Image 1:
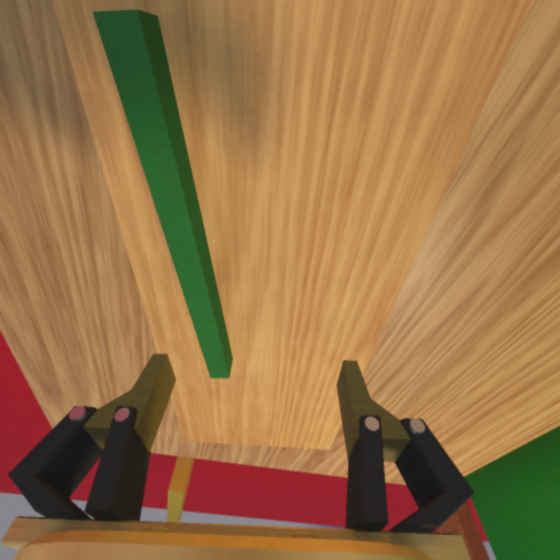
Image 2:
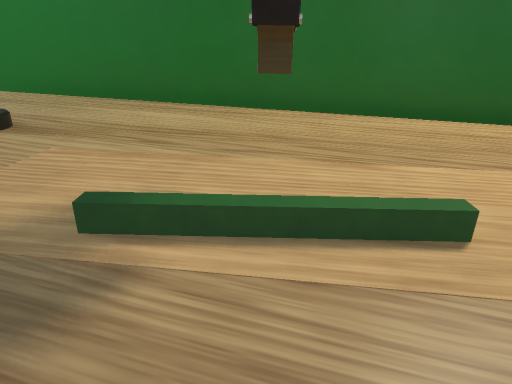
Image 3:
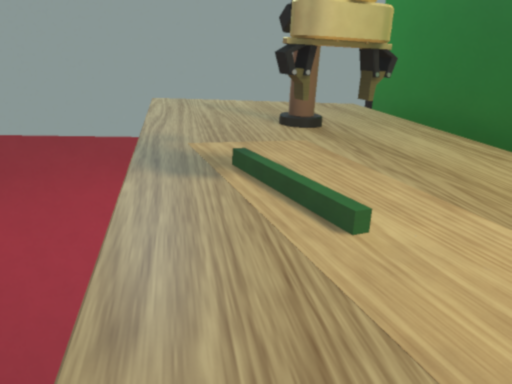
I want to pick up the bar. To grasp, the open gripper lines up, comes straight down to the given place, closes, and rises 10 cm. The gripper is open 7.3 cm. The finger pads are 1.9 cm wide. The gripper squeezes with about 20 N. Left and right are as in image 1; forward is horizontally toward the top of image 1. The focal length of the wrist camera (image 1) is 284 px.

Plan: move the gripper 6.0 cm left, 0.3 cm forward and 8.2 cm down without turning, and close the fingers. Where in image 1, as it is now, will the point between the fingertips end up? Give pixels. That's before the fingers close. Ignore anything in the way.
(175, 258)

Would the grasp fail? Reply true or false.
false
